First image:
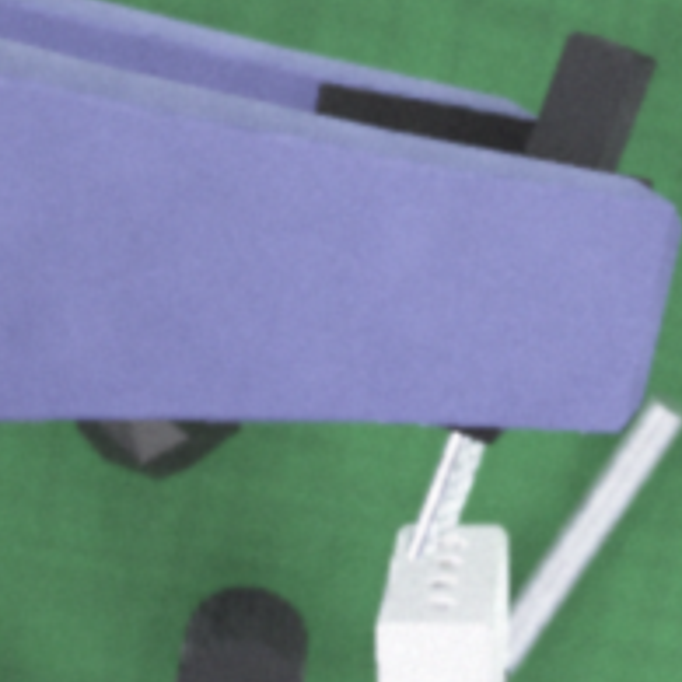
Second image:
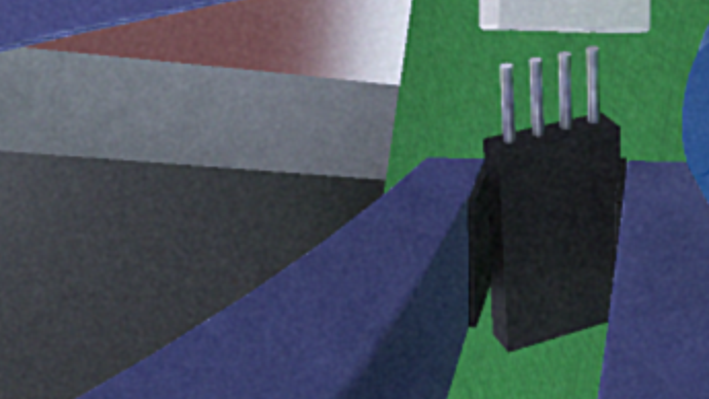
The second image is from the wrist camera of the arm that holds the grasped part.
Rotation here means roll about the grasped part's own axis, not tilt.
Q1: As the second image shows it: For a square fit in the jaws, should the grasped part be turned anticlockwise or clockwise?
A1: Clockwise

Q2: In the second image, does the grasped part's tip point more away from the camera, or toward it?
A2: Toward

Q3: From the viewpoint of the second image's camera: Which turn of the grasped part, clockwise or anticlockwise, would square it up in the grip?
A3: Clockwise
